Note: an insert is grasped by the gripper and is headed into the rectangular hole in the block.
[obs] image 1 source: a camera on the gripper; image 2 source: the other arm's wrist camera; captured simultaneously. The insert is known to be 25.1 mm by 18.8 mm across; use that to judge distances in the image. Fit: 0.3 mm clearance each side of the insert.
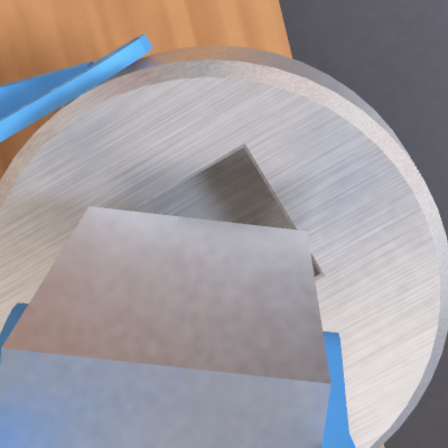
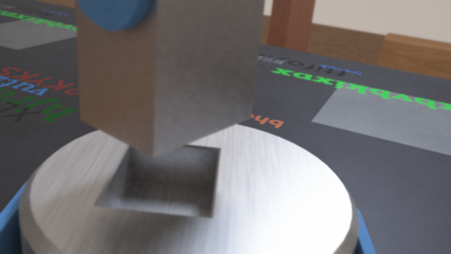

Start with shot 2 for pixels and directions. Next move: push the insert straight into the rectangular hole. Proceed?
Not yet. Turn the insert 37° counterclockwise, as seen from its back end. Then push it straight in.

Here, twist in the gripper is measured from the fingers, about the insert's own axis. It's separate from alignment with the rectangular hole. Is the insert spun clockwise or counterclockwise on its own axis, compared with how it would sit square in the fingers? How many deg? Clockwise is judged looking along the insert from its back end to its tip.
clockwise, 1°

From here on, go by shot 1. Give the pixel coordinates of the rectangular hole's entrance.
(195, 261)

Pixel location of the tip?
(190, 295)

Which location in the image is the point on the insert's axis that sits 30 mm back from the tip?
(166, 417)

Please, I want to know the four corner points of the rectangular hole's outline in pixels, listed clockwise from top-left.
(69, 247), (243, 148), (320, 275), (150, 368)

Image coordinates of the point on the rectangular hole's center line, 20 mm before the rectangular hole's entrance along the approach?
(183, 322)

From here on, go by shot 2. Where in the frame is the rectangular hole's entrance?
(165, 172)

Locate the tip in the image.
(169, 119)

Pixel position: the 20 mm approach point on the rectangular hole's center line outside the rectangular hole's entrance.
(170, 74)

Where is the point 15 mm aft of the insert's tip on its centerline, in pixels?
(173, 38)

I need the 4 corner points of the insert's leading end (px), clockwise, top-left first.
(80, 120), (181, 92), (251, 118), (153, 157)

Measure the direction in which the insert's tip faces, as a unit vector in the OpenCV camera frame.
[-0.09, 0.91, 0.40]

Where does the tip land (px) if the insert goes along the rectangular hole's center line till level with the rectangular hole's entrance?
(167, 173)

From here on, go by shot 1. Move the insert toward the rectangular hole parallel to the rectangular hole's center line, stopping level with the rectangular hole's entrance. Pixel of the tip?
(196, 263)
